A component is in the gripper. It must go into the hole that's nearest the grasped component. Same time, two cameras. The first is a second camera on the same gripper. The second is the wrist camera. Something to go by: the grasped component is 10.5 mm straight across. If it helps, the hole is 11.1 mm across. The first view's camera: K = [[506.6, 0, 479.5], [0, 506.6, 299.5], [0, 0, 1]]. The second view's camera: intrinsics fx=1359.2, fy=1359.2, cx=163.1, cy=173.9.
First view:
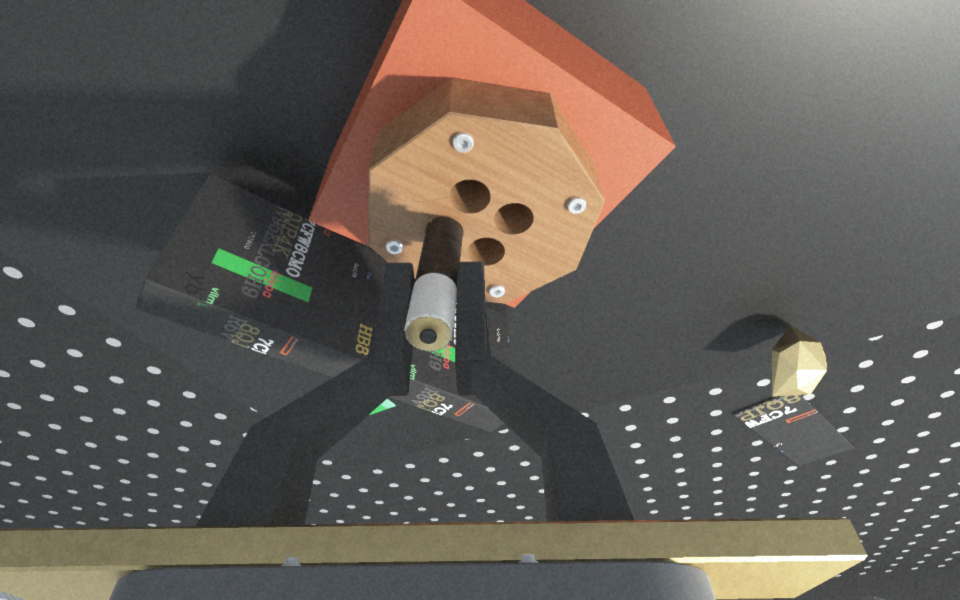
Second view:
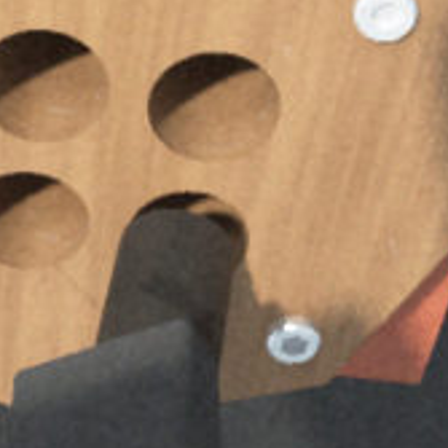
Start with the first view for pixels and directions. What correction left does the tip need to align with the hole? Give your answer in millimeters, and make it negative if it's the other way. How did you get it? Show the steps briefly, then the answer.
Tip at (444, 232), hole at (444, 232)
Gap along the axis ≈ 1.0 mm
Pushed straight in, it lands at (444, 230)
Its miss has a component of 0.4 px right
Scale that way ≈ 3.52 px/mm
Offset = 0.4 / 3.52 = 0.1 mm
Answer: 0.1
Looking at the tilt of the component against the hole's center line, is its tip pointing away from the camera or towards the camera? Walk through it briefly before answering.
If it were straight, the component would be seen about 40° from end-on
It's seen about 30° from end-on
Its rear end leans 40 - 30 = 10° towards the camera, so its tip points away from the camera
Answer: Away
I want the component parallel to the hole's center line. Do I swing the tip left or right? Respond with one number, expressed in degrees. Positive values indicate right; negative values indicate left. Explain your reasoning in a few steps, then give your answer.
Tip at (444, 232)
30 mm back along its center line: (434, 295)
If it were straight, that would be at (440, 311)
The difference has a component of 6.3 px left
At about 4.19 px/mm, that's 6.3 / 4.19 = 1.5 mm
Its rear end leans asin(1.5 / 30) = 3° that way, so its tip points right
Answer: -3
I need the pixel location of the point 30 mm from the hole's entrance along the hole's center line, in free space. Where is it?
(439, 311)
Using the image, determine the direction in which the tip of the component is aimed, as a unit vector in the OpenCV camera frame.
[0.02, -0.60, 0.80]
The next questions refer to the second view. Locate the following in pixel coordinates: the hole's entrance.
(187, 240)
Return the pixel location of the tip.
(178, 248)
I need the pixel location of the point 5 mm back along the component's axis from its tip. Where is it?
(170, 290)
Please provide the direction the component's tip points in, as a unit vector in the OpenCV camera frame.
[0.15, -0.67, 0.73]
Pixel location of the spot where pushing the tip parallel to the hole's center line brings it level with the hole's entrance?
(178, 241)
